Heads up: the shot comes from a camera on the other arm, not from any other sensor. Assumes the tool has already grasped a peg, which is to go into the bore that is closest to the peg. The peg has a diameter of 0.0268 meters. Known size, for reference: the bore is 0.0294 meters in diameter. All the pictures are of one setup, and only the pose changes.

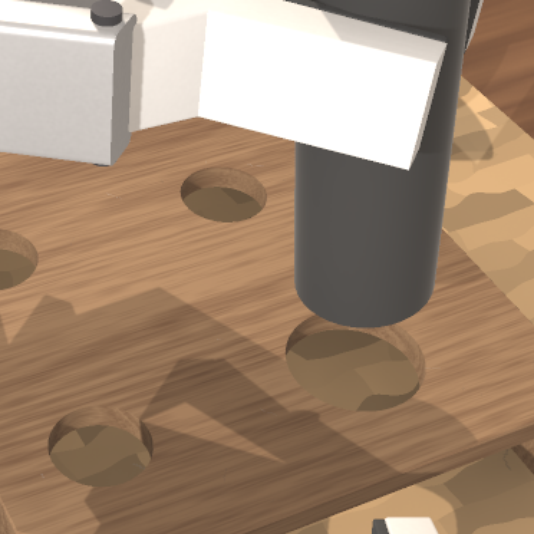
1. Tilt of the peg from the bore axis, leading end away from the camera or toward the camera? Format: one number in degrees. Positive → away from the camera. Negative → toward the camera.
2
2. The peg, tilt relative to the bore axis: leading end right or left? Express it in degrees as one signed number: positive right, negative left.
7
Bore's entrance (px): (355, 358)

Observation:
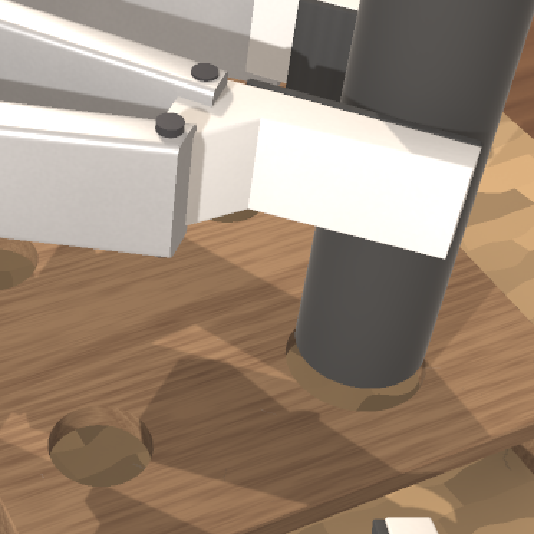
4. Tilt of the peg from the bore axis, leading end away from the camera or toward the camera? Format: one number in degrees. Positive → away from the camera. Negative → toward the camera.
0
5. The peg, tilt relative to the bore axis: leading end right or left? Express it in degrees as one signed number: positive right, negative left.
0
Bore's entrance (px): (355, 358)

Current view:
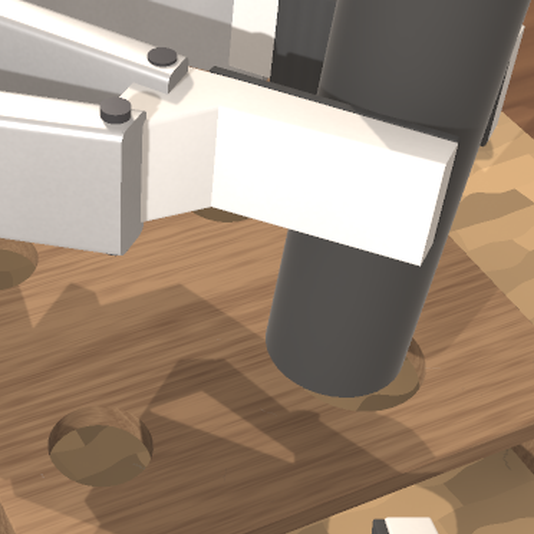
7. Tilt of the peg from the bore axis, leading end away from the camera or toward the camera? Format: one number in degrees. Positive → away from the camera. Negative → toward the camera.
1
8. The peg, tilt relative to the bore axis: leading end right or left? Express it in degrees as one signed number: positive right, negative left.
-2
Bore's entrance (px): (355, 358)

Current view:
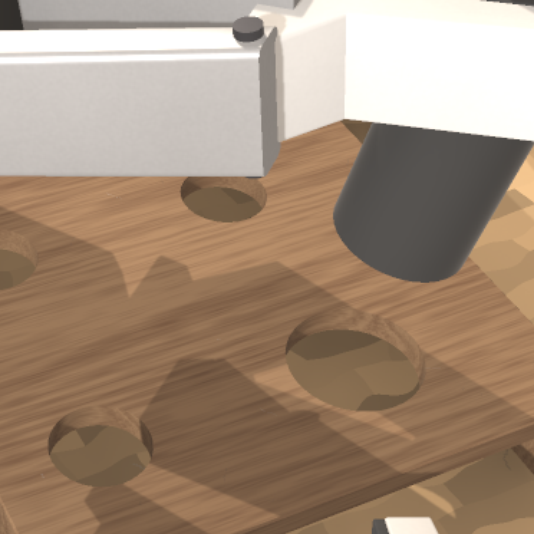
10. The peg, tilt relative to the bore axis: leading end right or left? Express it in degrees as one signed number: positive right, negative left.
-10
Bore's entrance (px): (355, 358)

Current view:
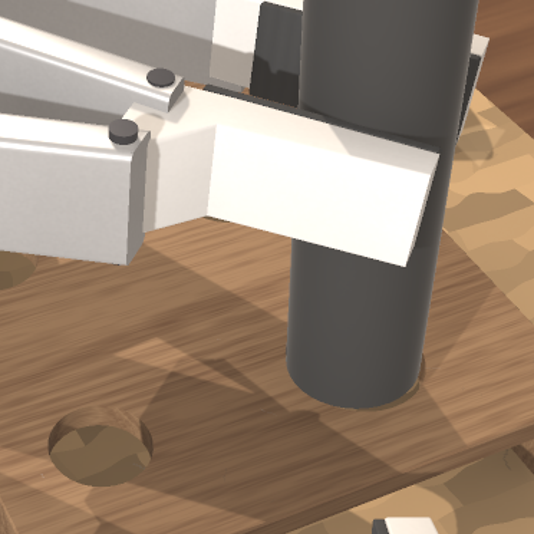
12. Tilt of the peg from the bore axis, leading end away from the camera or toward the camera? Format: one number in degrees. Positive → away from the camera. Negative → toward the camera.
-1
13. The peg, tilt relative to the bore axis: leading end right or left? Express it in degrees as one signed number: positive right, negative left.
6
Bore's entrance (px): (355, 358)

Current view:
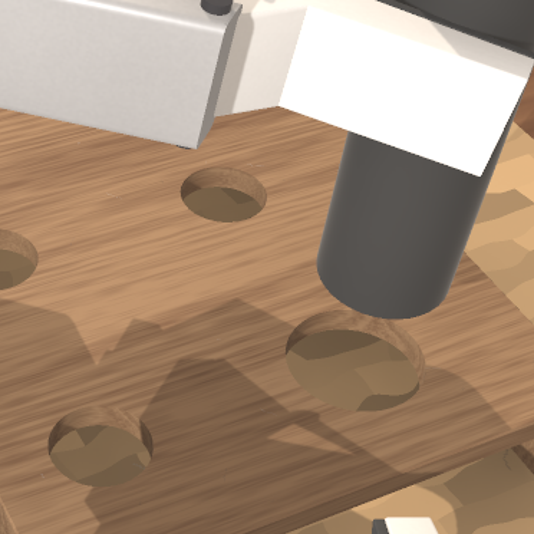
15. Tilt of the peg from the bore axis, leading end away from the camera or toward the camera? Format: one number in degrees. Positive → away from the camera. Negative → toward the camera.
2
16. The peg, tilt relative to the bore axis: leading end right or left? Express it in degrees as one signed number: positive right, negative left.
-2
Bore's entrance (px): (355, 358)

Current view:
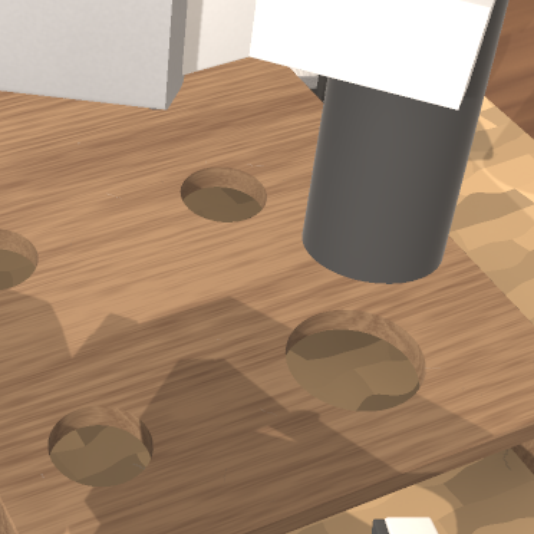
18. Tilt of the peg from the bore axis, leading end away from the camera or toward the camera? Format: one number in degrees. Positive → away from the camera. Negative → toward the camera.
-8
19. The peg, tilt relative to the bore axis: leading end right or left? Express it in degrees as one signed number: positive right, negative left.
2
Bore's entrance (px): (355, 358)
